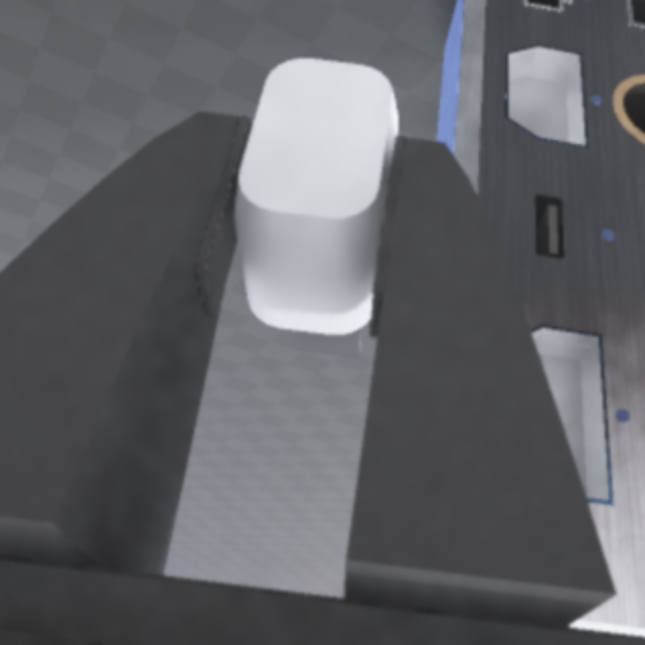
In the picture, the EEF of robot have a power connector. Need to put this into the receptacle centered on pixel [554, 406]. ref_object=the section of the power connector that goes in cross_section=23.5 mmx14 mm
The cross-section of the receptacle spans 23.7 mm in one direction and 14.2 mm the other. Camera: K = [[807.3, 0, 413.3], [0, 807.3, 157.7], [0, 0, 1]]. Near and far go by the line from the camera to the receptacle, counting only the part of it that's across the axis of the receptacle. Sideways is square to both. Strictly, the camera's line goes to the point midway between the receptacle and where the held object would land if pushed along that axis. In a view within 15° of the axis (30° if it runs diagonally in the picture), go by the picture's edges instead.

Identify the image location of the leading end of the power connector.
[322, 278]

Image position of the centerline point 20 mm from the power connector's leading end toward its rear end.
[321, 201]

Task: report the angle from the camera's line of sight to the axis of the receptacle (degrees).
29 degrees

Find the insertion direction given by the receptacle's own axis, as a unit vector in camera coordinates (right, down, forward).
[-0.16, 0.62, 0.77]

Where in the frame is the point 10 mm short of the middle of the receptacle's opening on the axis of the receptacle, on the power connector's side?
[577, 377]

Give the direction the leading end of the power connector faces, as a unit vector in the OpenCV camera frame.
[-0.08, 0.61, 0.79]

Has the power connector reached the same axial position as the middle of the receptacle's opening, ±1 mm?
Yes

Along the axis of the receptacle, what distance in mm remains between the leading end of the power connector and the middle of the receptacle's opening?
0.9 mm

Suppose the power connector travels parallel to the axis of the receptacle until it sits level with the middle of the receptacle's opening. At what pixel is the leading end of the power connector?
[322, 281]

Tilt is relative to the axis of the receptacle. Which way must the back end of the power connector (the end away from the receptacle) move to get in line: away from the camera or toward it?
Away from the camera

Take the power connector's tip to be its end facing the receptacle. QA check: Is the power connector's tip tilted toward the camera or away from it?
The tip is tilted 3° away from the camera.

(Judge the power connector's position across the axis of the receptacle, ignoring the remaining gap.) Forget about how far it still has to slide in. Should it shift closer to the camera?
Yes

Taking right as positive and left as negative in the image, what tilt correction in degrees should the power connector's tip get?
-4°

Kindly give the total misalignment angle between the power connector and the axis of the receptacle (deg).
5 degrees

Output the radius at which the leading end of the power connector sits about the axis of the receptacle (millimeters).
37.8 mm
